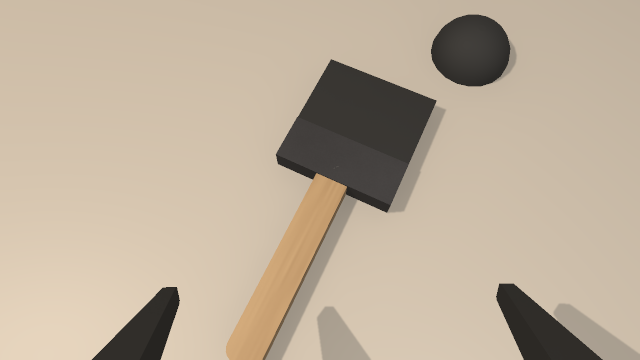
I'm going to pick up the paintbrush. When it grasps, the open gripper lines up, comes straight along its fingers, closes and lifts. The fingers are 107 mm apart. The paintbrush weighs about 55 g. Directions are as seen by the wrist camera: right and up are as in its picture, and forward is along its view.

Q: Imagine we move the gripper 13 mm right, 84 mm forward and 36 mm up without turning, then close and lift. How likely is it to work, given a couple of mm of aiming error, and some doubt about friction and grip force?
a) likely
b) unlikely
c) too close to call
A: b

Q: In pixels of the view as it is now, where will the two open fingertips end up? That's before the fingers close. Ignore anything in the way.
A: [255, 183] and [456, 181]
